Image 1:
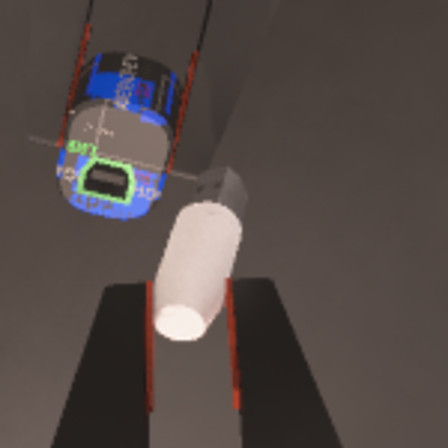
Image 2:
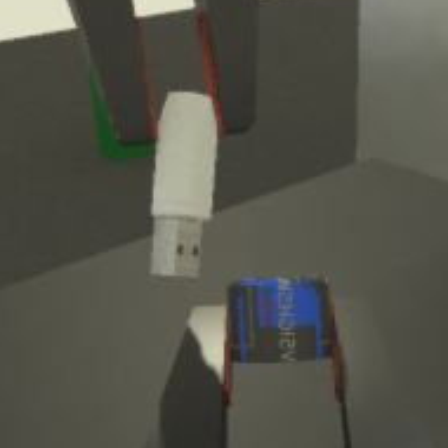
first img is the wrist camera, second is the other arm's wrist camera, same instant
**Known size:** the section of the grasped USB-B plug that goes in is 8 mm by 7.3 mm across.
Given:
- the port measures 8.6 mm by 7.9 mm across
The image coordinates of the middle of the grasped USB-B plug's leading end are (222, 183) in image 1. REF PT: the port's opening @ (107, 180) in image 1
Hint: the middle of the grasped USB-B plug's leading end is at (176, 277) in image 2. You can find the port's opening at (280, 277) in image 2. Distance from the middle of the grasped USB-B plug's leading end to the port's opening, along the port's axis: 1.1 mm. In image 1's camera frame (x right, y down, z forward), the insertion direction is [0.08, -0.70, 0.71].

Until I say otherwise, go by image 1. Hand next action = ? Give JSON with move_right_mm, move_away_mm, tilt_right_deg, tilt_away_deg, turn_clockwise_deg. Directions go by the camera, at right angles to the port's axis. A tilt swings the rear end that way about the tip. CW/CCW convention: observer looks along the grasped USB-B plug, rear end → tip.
{"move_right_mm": -21.7, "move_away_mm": 5.0, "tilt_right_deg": 7, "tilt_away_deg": 0, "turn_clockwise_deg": 37}
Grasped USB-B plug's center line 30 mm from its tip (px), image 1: (187, 294)
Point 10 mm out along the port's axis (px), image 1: (99, 215)
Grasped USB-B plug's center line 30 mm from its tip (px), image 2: (187, 130)
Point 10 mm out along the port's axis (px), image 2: (277, 230)
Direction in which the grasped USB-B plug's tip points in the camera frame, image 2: [-0.08, 1.00, 0.04]
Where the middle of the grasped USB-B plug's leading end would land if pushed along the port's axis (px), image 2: (177, 283)
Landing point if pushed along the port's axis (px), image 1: (222, 179)
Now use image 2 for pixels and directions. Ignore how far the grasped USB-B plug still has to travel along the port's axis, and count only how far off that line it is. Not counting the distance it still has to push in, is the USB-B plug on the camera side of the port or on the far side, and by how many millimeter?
On the camera side, 5.6 mm.
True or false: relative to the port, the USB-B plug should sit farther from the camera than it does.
True
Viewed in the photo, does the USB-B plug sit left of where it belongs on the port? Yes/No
Yes
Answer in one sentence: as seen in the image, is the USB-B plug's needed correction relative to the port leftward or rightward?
Its needed correction is rightward.
